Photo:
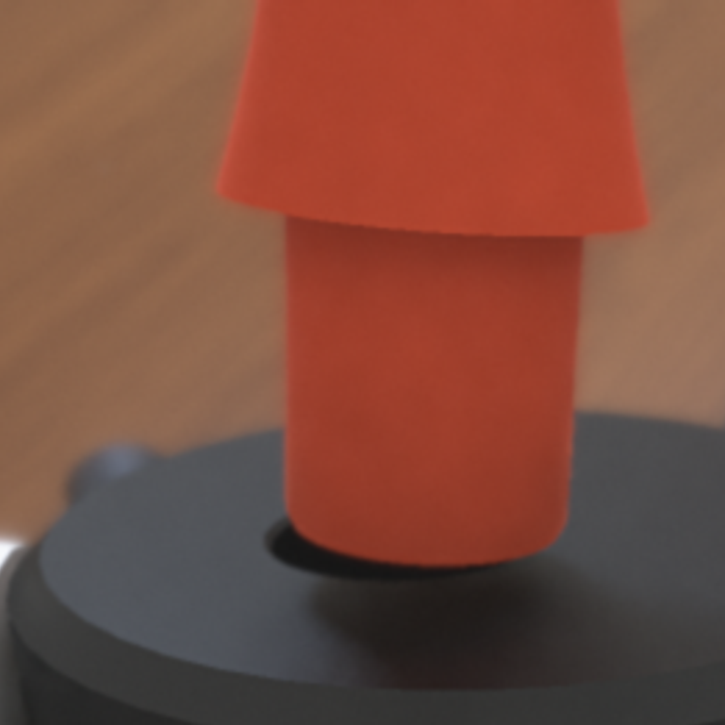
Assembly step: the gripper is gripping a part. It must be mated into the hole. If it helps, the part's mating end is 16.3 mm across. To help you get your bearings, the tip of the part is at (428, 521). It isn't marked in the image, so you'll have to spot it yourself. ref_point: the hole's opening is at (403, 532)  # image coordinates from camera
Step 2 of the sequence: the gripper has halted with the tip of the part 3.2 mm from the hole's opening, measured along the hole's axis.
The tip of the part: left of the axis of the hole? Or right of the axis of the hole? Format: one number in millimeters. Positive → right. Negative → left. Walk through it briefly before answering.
Tip at (428, 521), hole at (403, 532)
Gap along the axis ≈ 3.2 mm
Pushed straight in, it lands at (430, 572)
Its miss has a component of 24.8 px right
Scale that way ≈ 16.41 px/mm
Offset = 24.8 / 16.41 = 1.5 mm
So: 1.5

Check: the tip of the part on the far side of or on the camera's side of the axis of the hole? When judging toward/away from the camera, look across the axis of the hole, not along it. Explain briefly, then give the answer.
Tip at (428, 521), hole at (403, 532)
Gap along the axis ≈ 3.2 mm
Pushed straight in, it lands at (430, 572)
Its miss has a component of 40.8 px towards the camera
Scale that way ≈ 5.46 px/mm
Offset = 40.8 / 5.46 = 7.5 mm
So: camera's side

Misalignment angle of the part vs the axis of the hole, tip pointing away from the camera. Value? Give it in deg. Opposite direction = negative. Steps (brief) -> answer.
If it were straight, the part would be seen about 71° from end-on
It's seen about 73° from end-on
Its tail end leans 73 - 71 = 2° away from the camera, so its tip points towards the camera
So: -2

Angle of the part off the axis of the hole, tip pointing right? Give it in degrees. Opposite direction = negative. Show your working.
Tip at (428, 521)
20 mm back along its center line: (438, 167)
If it were straight, that would be at (410, 166)
The difference has a component of 28.2 px right
At about 18.77 px/mm, that's 28.2 / 18.77 = 1.5 mm
Its tail end leans asin(1.5 / 20) = 4° that way, so its tip points left
So: -4
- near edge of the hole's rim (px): (405, 578)
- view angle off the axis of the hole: 71 degrees
